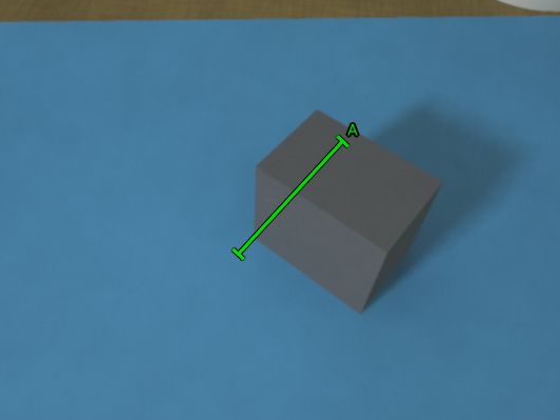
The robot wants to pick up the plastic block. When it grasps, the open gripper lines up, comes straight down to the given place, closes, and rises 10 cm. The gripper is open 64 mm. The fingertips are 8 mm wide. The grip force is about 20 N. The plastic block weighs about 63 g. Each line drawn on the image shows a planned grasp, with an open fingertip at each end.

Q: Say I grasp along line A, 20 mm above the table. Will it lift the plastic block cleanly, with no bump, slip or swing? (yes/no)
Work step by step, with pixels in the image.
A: Open fingertips: (238, 254) and (342, 141)
Way in: clear.
The fingers overlap it by 24 mm from their tips.
Width at the pads: 32 mm
Once gripped, the pads press on it head-on.
Weight: about 63 g
Center of mass: (338, 212), 18 mm horizontally from the middle of where it's gripped
The pads can hold that.
Answer: yes
